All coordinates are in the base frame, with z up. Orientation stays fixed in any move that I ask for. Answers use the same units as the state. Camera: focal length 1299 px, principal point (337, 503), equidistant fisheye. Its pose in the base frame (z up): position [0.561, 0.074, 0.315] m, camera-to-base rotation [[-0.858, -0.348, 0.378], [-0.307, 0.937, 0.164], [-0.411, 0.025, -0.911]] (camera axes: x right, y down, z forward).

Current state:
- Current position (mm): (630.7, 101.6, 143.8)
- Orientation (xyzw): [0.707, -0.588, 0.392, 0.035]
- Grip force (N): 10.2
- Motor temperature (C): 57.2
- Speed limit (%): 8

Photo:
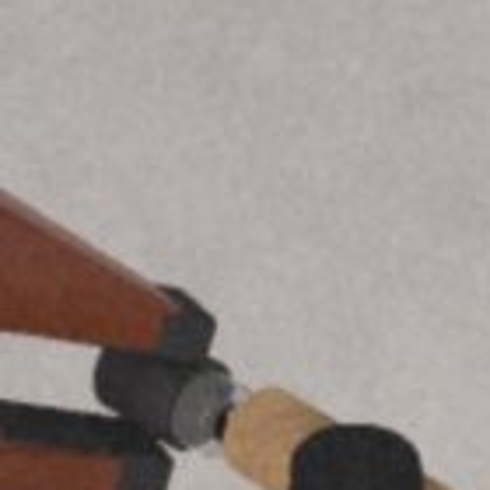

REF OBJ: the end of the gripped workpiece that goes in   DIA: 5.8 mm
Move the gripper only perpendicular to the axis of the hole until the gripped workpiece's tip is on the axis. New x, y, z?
(630.7, 103.7, 142.0)
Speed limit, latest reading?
8%
